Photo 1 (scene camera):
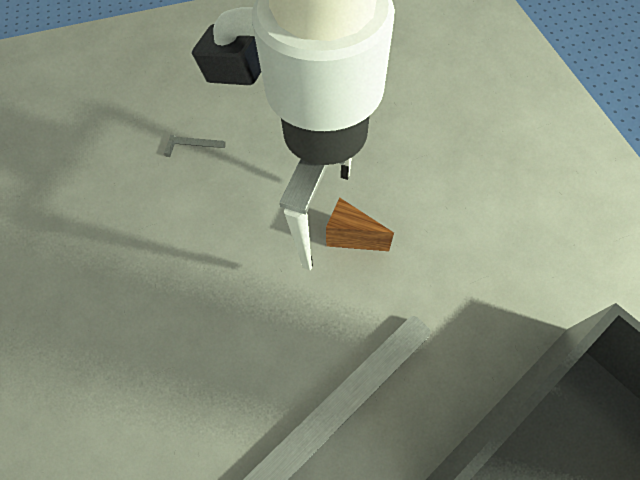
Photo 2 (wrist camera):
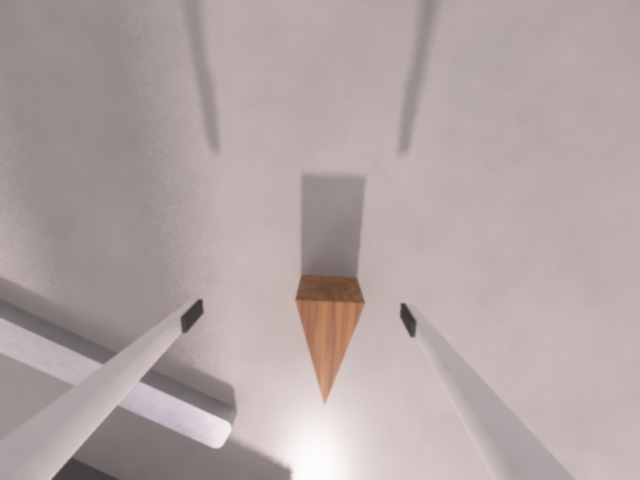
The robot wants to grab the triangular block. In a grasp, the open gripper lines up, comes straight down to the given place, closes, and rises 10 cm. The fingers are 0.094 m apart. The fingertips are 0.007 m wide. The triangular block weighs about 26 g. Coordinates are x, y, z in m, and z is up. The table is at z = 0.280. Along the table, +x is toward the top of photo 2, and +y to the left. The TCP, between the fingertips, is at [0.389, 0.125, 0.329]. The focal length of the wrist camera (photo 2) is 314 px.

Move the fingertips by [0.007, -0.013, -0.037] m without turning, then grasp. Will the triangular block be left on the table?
Yes.

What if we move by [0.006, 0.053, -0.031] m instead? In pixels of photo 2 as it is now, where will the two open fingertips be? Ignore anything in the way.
[131, 273] and [295, 275]

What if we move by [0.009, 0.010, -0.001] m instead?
[182, 286] and [379, 290]

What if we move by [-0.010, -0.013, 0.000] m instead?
[230, 324] and [425, 328]

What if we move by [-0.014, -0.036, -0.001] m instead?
[278, 333] and [471, 336]
